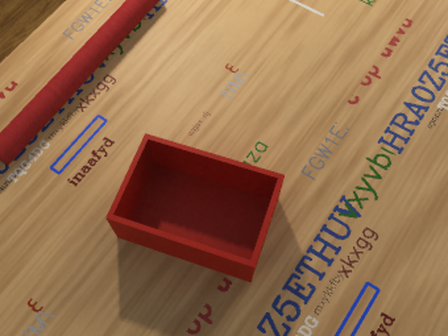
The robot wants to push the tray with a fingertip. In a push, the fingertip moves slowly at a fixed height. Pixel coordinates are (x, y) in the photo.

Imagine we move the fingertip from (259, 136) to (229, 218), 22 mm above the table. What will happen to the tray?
It slides, and turns clockwise by about 35° (seen from above).
